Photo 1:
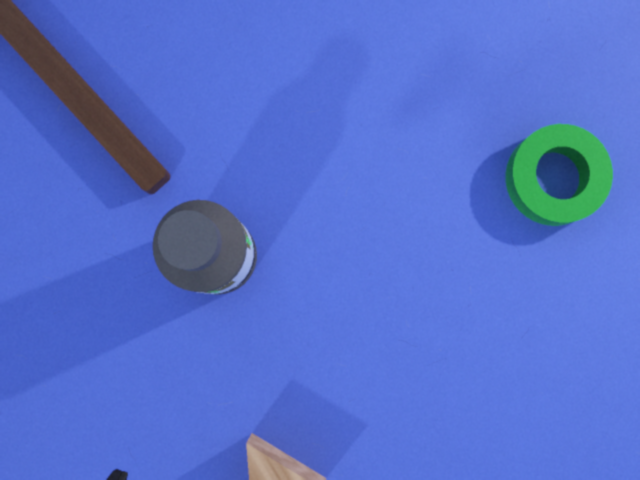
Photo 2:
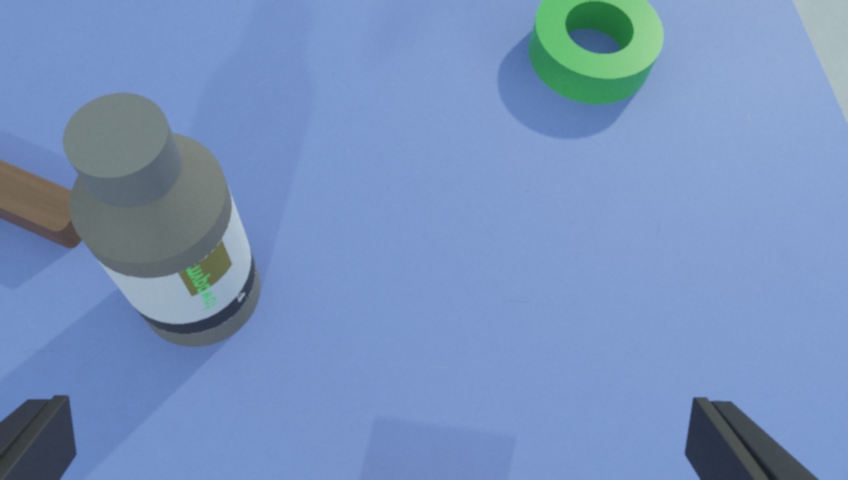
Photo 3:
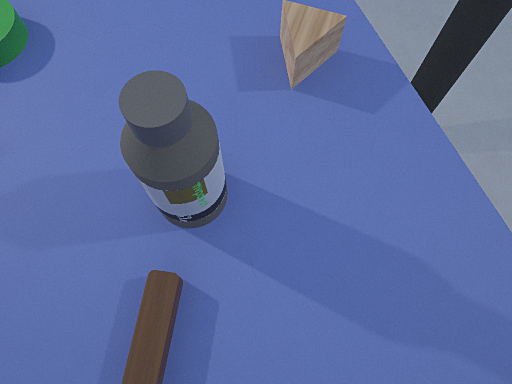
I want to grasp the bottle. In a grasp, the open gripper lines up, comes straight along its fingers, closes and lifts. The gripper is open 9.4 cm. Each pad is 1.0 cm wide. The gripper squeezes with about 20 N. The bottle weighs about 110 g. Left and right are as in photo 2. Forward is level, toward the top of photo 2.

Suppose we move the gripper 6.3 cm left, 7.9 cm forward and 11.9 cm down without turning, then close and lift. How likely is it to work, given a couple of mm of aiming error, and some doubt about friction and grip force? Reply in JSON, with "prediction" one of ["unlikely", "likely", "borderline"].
{"prediction": "borderline"}

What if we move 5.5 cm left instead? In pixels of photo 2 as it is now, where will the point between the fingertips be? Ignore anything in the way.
[21, 420]

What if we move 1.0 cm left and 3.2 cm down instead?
[332, 463]

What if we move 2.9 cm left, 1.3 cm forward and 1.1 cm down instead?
[220, 364]
